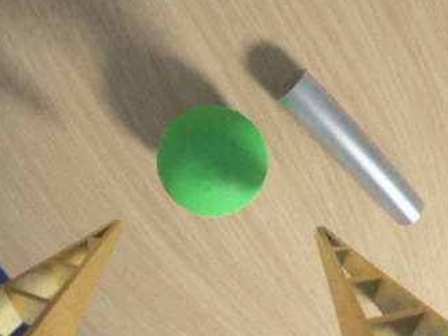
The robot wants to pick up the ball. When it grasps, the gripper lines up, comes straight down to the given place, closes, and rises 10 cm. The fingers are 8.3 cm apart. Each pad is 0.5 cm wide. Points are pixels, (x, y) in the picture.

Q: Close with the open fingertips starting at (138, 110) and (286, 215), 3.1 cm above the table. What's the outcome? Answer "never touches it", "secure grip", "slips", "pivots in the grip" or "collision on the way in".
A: secure grip
